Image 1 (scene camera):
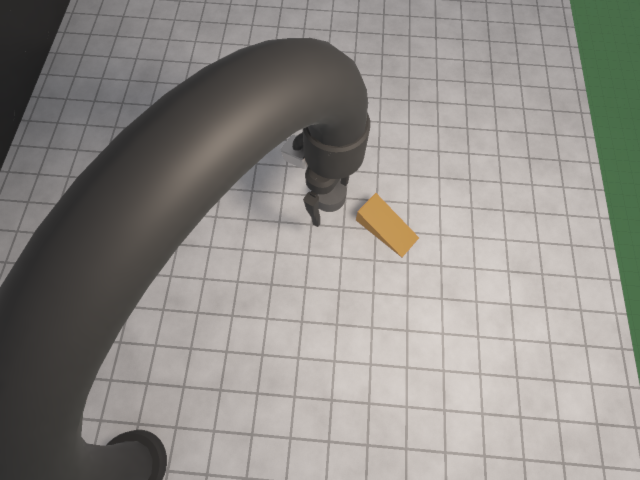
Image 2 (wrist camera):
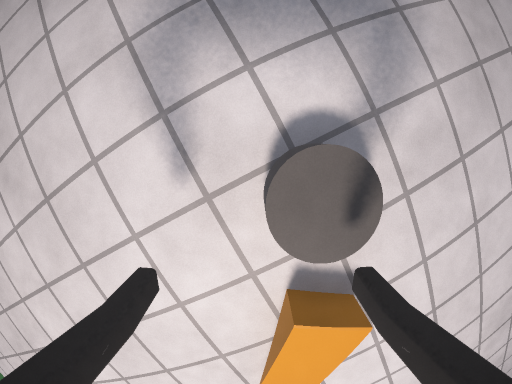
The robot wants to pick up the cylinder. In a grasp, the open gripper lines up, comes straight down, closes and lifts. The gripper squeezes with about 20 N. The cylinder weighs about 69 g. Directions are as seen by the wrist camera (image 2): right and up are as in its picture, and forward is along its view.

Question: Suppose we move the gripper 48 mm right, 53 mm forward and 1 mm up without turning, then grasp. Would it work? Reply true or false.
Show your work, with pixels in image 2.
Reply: Open fingertips: [273, 251] and [393, 245]
Their height above the table: 8 mm
Way in: clear.
The fingers overlap it by 22 mm from their tips.
They only catch its edge, so the first finger pushes it aside.
Answer: false
